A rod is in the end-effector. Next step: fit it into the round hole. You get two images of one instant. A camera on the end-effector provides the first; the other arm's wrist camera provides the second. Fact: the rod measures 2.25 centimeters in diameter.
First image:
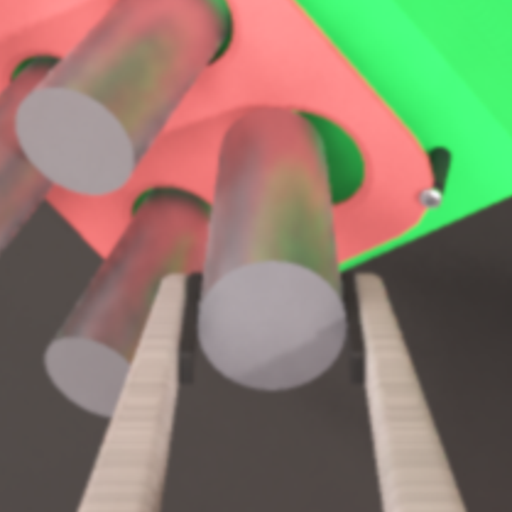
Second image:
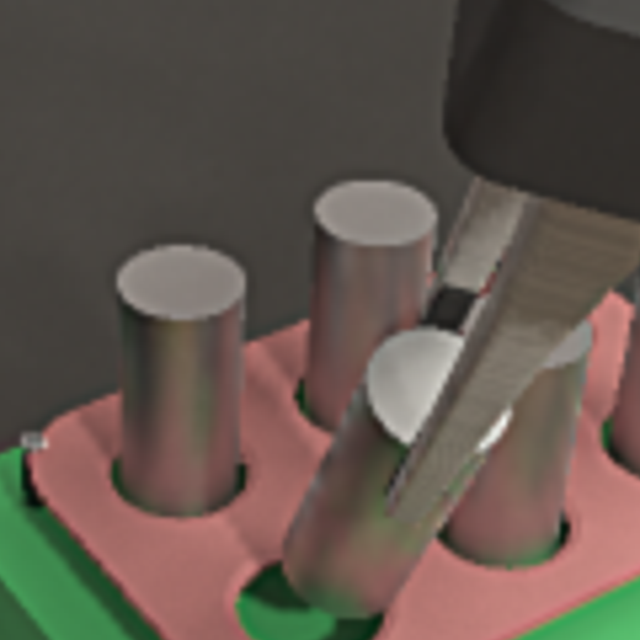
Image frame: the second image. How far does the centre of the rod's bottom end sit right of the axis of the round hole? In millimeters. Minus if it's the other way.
5.2
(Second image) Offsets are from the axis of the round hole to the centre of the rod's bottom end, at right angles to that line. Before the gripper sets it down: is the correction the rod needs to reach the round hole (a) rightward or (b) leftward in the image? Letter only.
b
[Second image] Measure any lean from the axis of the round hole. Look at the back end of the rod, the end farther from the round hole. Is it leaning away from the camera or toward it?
Toward it
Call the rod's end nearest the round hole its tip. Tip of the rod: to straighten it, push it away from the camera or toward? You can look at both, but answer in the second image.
Toward
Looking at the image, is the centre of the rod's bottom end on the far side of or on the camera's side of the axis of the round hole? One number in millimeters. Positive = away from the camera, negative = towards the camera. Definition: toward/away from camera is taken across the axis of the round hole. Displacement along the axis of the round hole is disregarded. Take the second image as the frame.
5.4
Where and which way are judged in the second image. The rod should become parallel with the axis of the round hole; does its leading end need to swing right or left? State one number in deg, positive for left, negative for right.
-12
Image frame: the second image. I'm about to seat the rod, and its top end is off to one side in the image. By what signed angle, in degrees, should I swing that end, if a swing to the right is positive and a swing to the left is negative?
-12°
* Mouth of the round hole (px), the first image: (305, 163)
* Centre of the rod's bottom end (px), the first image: (271, 157)
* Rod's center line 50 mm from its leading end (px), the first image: (271, 299)
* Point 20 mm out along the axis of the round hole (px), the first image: (277, 225)
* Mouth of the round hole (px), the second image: (310, 603)
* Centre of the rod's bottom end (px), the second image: (343, 560)
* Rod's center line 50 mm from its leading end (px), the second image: (425, 414)
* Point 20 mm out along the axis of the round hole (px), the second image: (316, 517)
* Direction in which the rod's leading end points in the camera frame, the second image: [-0.19, 0.53, 0.83]
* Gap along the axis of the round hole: 5.8 mm
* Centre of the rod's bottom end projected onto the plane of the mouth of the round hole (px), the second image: (341, 584)
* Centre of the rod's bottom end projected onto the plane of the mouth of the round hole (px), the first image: (280, 140)
